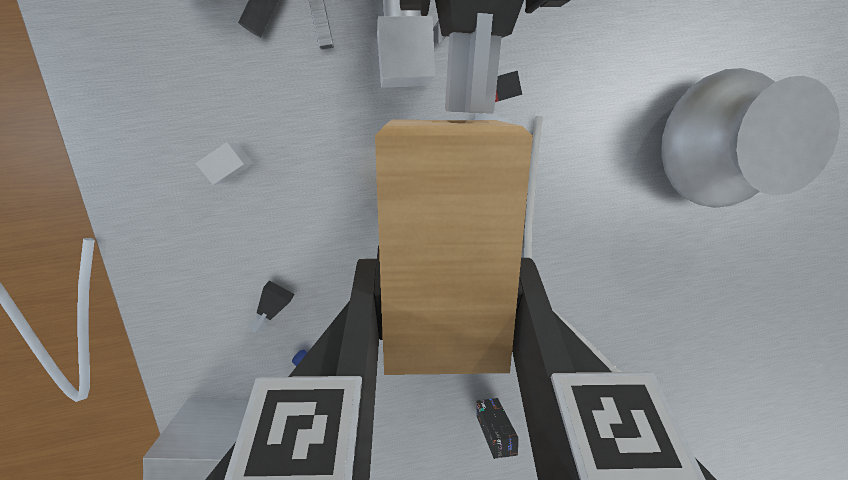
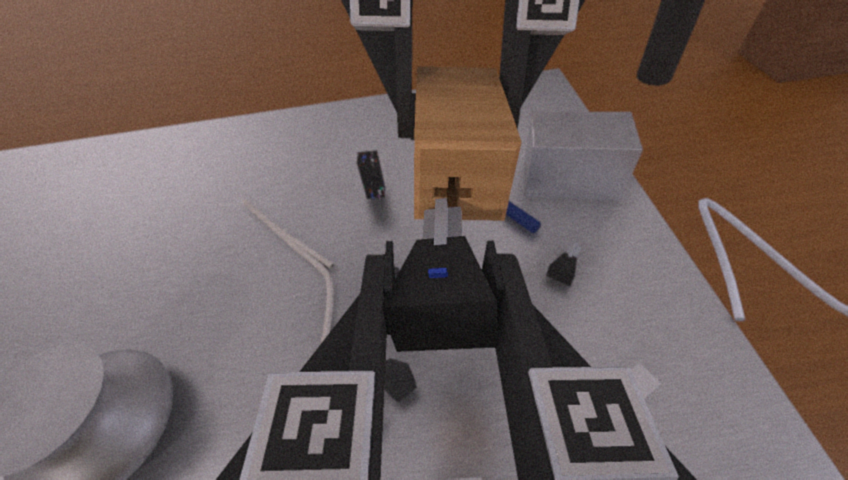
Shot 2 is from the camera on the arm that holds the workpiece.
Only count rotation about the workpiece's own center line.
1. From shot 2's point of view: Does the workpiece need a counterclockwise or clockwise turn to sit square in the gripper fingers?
Clockwise
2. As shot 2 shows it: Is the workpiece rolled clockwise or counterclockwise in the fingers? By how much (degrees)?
Counterclockwise, 10 degrees
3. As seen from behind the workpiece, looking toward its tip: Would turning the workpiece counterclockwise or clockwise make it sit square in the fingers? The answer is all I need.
Clockwise
